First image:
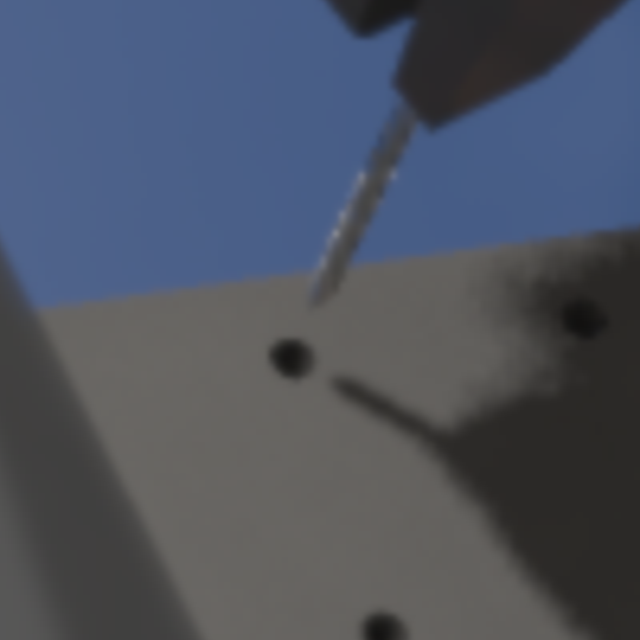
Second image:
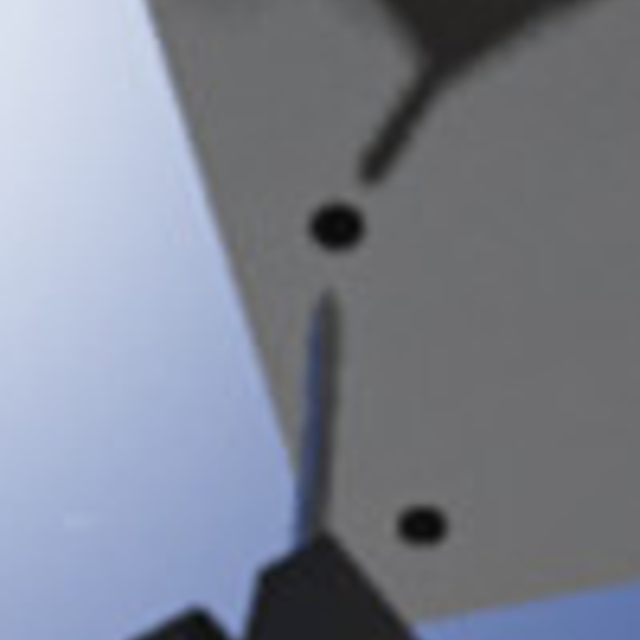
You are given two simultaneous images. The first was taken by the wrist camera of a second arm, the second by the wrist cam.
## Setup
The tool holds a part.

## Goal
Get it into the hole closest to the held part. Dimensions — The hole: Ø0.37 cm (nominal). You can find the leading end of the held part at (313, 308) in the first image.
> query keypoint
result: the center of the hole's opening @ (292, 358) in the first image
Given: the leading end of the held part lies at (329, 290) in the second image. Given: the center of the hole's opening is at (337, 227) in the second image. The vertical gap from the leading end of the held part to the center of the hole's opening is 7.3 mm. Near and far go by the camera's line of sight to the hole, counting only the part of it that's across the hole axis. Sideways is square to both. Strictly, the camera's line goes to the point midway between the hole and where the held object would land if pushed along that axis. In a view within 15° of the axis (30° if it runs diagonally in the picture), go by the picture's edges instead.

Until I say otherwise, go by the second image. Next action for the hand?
It's lined up and straight, so guide it straight in.
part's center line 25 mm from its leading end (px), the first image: (399, 126)
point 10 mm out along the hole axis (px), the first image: (326, 296)
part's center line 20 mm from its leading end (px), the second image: (314, 481)
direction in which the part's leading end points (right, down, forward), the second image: [0.05, -0.65, 0.76]
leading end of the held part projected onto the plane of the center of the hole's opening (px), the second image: (330, 231)
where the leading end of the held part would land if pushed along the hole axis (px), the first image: (288, 353)
